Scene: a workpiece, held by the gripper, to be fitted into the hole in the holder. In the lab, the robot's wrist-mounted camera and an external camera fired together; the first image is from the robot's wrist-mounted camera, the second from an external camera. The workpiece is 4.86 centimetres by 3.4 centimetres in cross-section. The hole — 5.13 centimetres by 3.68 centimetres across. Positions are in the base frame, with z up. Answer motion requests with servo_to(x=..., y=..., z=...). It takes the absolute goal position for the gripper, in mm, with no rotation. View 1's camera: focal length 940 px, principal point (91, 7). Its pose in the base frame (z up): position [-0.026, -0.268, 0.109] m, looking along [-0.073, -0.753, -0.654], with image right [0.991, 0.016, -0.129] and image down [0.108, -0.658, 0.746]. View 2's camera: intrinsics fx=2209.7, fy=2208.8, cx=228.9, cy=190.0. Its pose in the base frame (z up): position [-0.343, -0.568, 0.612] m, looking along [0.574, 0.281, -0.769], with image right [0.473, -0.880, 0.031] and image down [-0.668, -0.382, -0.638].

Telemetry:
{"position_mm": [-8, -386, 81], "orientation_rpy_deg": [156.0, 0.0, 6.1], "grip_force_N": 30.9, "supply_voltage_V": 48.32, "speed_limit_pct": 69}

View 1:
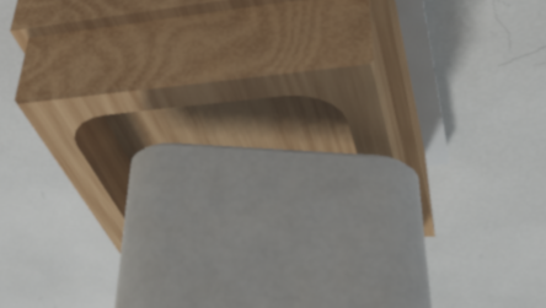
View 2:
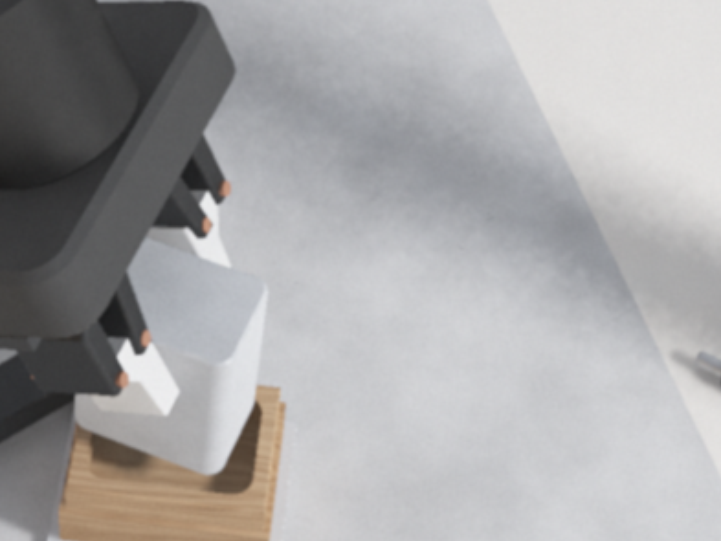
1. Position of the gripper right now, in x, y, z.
[-8, -386, 81]

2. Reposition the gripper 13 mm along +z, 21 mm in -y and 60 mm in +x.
servo_to(x=52, y=-407, z=94)

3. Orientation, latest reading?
[156.0, 0.0, 6.1]
